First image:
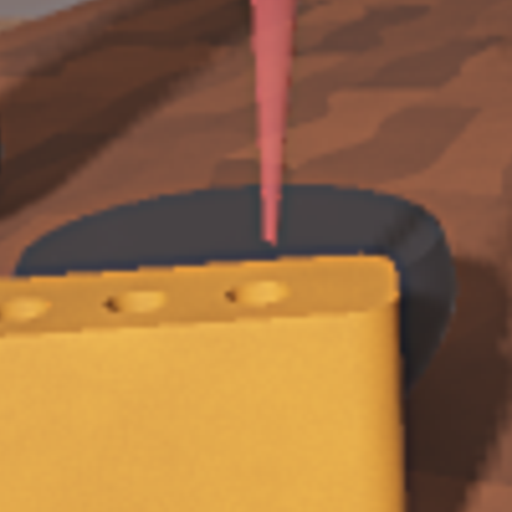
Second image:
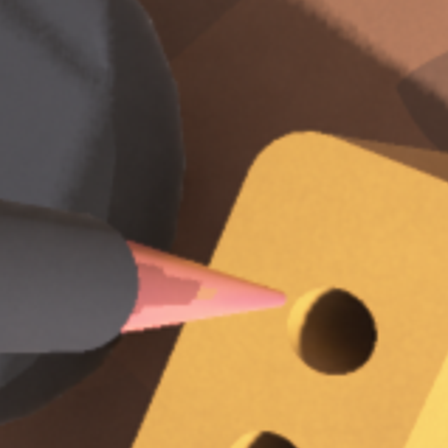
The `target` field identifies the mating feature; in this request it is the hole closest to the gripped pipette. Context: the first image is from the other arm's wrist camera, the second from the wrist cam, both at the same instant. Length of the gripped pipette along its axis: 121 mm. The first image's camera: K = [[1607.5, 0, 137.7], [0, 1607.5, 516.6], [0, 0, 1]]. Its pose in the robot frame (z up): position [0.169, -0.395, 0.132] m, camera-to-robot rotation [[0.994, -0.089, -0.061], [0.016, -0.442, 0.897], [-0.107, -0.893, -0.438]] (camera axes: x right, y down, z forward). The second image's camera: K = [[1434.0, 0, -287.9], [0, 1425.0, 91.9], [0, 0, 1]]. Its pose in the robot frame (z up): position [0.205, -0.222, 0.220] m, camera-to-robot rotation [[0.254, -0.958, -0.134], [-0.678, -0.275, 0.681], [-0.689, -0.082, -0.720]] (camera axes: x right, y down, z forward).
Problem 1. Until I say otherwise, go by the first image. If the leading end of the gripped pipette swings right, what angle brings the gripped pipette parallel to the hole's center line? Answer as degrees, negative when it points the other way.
4.9
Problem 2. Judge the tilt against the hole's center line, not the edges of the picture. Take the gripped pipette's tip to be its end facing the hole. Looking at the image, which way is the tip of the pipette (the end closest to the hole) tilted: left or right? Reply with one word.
left
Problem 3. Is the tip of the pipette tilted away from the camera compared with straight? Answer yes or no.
yes
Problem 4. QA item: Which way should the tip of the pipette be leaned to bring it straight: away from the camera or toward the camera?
The tip should be leaned 4.6° toward the camera.
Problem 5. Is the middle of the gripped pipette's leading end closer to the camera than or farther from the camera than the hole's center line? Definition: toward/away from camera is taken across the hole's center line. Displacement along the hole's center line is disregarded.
farther
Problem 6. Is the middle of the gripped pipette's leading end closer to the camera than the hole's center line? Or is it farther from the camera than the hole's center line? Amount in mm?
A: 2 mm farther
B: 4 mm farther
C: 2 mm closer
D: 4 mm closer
B
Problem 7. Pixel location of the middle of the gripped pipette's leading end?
(270, 239)
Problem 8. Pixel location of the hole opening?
(259, 293)
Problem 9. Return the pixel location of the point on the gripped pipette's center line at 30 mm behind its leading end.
(274, 35)
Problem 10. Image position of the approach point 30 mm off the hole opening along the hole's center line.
(243, 88)
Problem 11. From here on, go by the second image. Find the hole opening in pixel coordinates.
(331, 331)
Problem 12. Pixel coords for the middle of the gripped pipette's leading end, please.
(278, 298)
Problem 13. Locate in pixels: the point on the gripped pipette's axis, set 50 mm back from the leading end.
(96, 283)
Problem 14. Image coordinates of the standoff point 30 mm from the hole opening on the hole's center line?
(213, 343)
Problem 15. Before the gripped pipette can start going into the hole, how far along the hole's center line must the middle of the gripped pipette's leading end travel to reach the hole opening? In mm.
7 mm
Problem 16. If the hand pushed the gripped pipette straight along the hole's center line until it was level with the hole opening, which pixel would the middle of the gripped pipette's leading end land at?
(302, 297)
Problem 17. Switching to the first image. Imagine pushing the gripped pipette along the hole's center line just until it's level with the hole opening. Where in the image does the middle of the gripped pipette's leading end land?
(273, 282)
